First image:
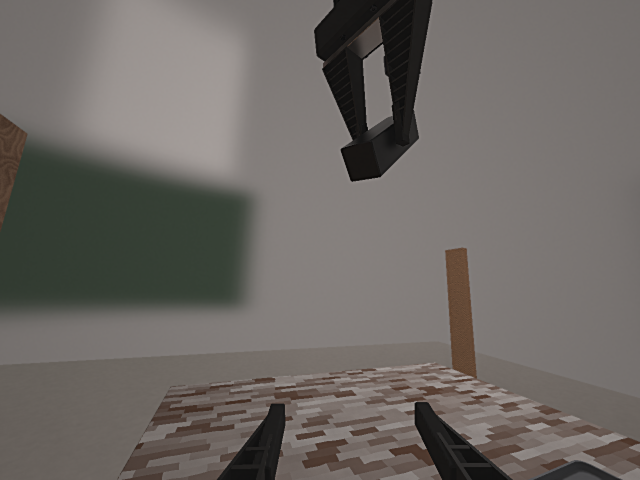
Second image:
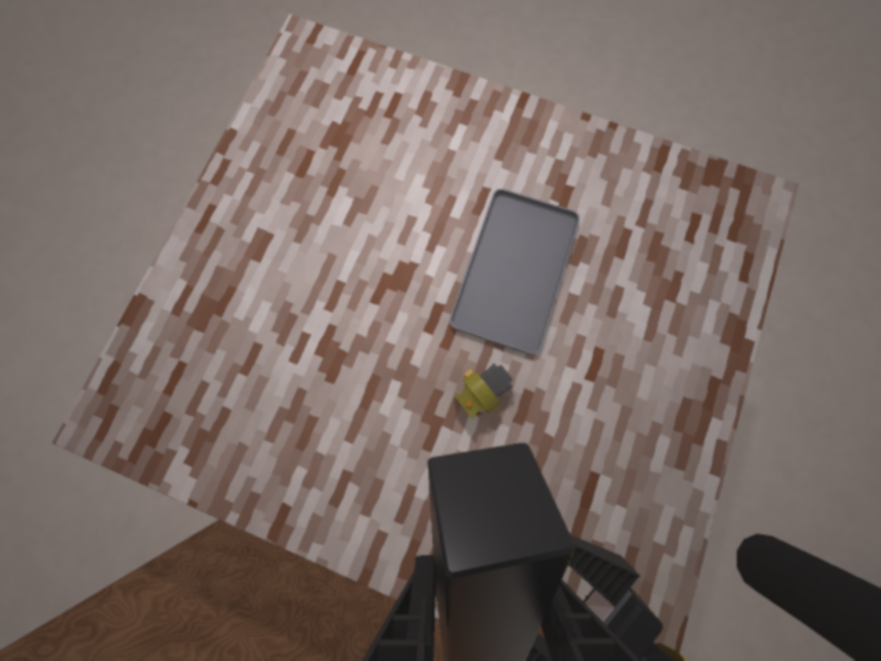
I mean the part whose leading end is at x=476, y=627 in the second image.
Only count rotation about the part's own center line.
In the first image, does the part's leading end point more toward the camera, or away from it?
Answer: Toward

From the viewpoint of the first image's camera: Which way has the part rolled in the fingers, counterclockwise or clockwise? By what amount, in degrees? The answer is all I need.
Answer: Clockwise, 10°

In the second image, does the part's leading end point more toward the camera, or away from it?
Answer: Away

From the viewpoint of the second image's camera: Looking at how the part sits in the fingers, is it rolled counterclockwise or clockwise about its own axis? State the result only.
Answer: Counterclockwise

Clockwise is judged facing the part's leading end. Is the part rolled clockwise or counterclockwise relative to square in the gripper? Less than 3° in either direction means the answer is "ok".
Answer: Clockwise

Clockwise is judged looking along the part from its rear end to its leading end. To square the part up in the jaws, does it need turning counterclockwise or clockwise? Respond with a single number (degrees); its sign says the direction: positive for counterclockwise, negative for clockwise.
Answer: -10
